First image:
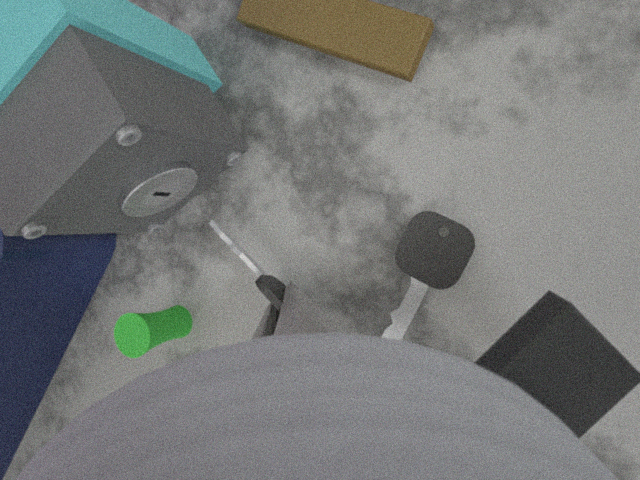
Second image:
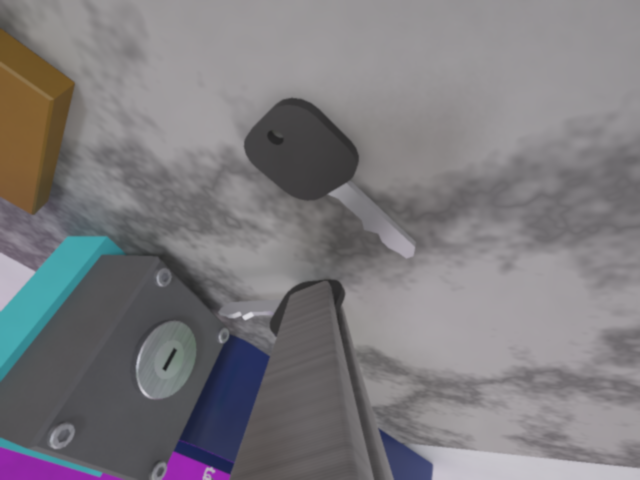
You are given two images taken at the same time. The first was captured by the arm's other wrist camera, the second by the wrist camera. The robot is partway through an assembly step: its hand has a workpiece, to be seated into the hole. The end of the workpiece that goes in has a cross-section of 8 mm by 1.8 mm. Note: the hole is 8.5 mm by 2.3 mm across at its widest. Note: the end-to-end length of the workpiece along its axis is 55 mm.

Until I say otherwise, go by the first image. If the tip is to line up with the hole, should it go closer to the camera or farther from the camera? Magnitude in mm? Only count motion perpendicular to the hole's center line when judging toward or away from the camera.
Closer, 19.9 mm
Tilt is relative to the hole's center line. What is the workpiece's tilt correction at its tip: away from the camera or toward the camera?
The tip needs 6° toward the camera.
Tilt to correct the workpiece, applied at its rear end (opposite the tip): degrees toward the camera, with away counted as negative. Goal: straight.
-6°
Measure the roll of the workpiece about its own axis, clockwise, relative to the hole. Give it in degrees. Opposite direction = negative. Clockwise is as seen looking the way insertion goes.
11
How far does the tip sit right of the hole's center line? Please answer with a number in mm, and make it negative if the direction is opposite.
10.2
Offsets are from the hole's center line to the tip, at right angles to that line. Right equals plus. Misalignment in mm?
10.2 mm
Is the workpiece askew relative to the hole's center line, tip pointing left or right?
Left
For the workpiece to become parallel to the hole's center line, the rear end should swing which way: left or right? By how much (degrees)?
Left, 10°
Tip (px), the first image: (211, 221)
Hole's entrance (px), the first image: (161, 194)
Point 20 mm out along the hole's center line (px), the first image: (190, 241)
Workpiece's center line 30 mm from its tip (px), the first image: (262, 276)
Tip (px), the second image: (221, 311)
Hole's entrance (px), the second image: (169, 359)
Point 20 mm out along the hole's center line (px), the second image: (211, 367)
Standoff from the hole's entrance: 11.2 mm
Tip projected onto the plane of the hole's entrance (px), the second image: (199, 309)
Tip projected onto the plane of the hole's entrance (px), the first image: (197, 198)
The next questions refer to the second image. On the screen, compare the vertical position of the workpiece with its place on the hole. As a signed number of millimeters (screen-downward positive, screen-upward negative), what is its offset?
-20.3 mm
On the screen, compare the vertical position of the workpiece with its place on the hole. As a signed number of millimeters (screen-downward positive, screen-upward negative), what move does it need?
+20.3 mm
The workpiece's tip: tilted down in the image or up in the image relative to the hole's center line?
Down
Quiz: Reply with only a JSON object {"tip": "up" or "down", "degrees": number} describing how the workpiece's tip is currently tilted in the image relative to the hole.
{"tip": "down", "degrees": 5}
